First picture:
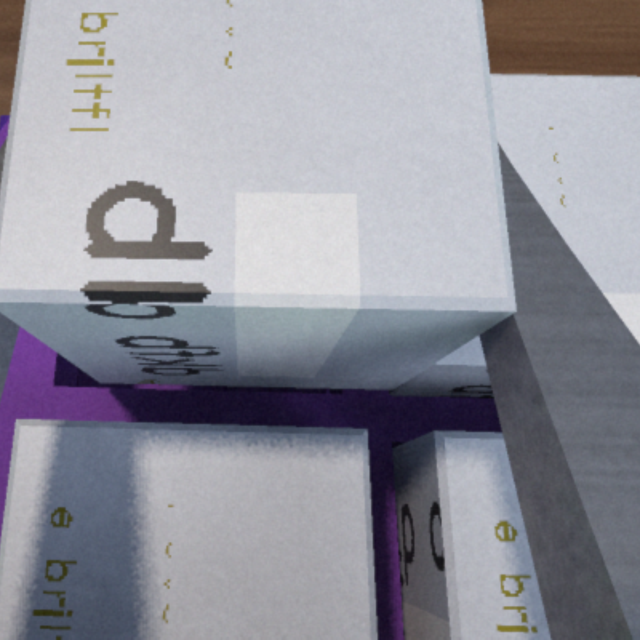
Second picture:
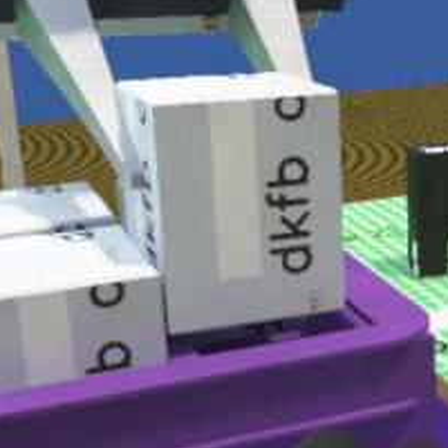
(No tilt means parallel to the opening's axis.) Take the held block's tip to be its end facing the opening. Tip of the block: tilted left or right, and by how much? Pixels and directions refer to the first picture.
Right by 2°
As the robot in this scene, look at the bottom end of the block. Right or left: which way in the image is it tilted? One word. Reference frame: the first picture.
right
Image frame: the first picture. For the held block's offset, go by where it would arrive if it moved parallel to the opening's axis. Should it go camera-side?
No.
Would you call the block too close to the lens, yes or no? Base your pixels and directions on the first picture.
Yes
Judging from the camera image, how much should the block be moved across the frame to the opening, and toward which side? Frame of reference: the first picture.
6.7 mm toward the left
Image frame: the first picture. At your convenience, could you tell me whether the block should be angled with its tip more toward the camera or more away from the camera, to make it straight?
Toward
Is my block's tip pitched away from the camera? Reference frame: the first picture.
Yes.
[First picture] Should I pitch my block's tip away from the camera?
No.
